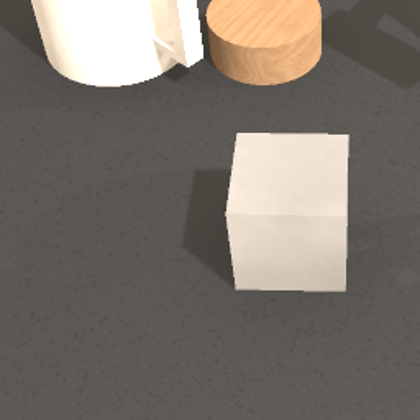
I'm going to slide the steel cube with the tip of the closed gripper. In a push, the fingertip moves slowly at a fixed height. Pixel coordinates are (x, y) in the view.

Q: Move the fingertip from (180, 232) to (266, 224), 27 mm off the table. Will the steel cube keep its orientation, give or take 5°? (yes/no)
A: no
